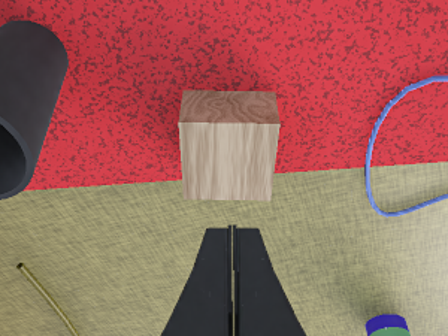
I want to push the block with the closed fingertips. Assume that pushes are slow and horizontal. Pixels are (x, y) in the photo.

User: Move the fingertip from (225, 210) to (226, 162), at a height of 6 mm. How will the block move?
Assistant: It slides along with almost no turn.
